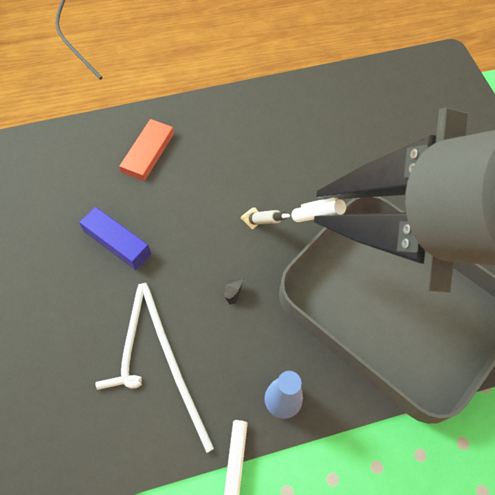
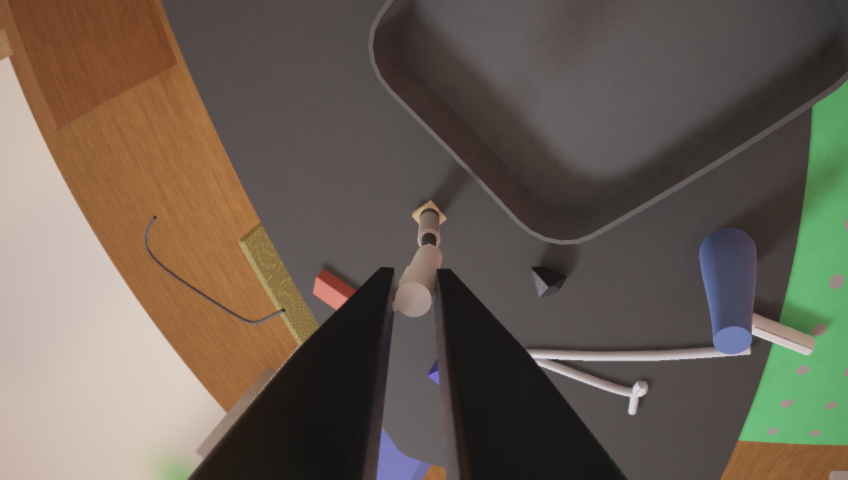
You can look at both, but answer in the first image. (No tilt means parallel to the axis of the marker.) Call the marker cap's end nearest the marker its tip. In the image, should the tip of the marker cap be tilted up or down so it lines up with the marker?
up
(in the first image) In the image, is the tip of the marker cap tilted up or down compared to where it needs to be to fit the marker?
down
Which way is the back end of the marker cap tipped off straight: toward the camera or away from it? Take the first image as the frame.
The back end is tipped away from the camera.
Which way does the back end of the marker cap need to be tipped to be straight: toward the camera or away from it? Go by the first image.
The back end needs to be tipped toward the camera.
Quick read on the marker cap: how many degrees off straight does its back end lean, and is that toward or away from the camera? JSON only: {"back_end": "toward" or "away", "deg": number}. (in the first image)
{"back_end": "away", "deg": 5.4}
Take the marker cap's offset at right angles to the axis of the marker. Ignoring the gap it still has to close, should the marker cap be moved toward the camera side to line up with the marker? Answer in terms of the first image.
Yes
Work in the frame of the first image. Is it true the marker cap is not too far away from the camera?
No
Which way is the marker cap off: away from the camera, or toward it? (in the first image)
away
